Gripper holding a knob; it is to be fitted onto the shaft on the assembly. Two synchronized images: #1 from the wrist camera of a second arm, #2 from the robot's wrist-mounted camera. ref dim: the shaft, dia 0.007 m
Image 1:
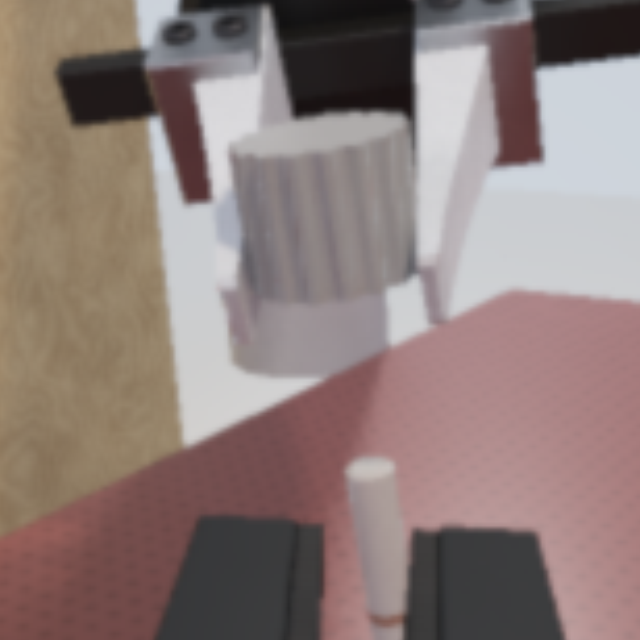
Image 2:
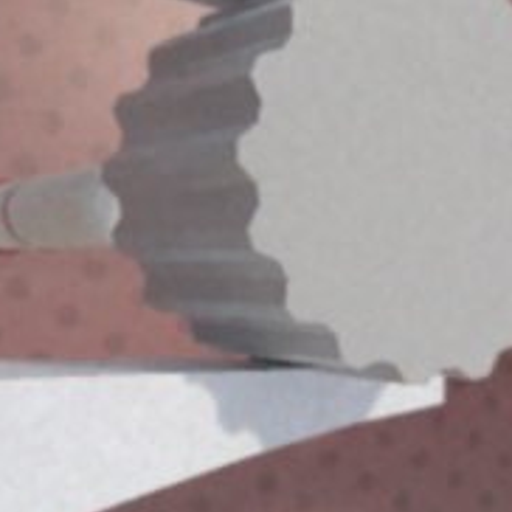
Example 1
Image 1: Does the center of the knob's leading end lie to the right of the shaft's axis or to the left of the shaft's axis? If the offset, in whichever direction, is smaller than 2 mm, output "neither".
neither
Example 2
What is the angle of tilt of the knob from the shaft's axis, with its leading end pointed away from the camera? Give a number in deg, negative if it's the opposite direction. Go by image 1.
0
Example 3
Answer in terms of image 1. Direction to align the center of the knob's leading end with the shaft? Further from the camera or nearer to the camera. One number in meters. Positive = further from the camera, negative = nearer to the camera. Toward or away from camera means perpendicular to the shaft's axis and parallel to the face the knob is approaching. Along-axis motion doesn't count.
0.0000
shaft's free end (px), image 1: (368, 464)
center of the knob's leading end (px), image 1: (339, 275)
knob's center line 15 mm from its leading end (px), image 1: (322, 165)
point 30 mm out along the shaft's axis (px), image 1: (337, 261)
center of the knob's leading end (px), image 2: (279, 188)
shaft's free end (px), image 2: (127, 203)
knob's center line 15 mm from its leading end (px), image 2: (398, 175)
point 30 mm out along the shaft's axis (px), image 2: (292, 185)
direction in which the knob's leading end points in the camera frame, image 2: [-0.63, -0.06, 0.77]
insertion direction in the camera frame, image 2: [-0.63, -0.05, 0.77]
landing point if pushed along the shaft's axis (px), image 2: (128, 204)
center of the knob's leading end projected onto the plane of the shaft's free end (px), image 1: (368, 464)
